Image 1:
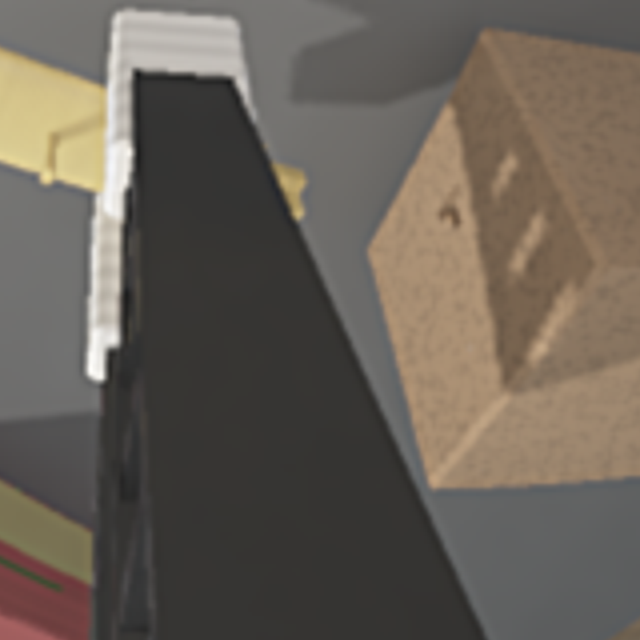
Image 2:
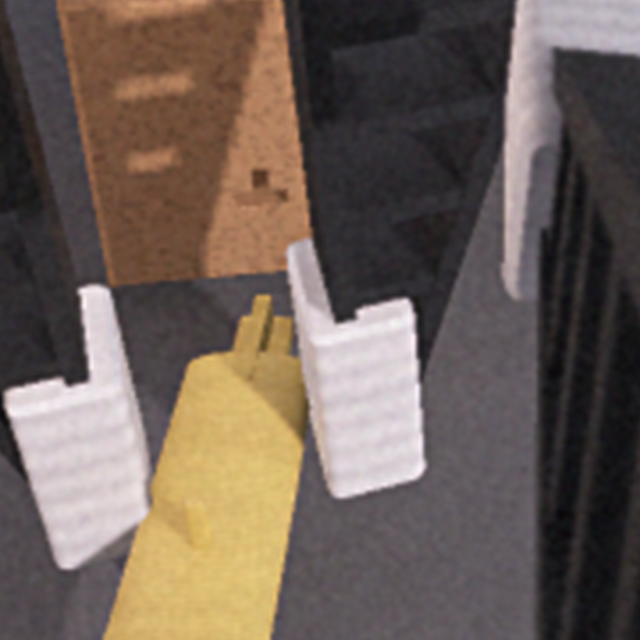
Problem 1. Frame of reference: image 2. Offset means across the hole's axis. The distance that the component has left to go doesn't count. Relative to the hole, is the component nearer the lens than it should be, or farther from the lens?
Nearer

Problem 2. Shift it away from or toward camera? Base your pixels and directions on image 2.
Away

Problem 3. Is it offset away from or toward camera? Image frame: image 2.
Toward

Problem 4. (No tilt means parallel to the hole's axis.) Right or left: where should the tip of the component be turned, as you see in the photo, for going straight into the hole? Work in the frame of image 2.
left

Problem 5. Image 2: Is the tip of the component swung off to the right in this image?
Yes.

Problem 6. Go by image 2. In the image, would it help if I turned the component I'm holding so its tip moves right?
No
